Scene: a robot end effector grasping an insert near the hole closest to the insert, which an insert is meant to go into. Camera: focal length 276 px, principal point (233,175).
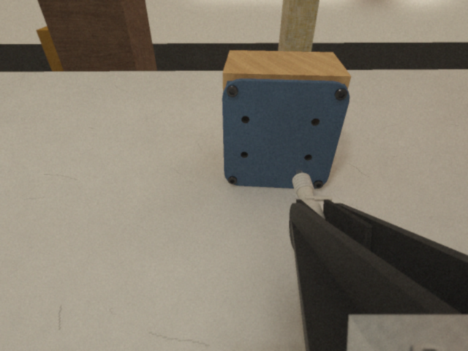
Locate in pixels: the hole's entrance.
(308,157)
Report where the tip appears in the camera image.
(298,170)
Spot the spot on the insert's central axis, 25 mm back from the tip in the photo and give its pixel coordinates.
(307,200)
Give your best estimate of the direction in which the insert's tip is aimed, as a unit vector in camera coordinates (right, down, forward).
[0.00, -0.62, 0.78]
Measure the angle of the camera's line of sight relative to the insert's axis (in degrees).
40°
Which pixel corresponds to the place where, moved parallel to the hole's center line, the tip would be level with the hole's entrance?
(296,162)
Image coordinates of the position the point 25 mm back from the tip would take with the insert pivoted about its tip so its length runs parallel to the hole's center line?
(303,200)
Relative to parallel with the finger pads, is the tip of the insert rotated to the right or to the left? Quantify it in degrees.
0°
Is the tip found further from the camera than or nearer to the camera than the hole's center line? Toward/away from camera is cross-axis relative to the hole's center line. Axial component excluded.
further
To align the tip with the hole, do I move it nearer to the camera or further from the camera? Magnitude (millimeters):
nearer, 1.5 mm
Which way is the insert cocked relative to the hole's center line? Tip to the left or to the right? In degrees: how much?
left, 4°
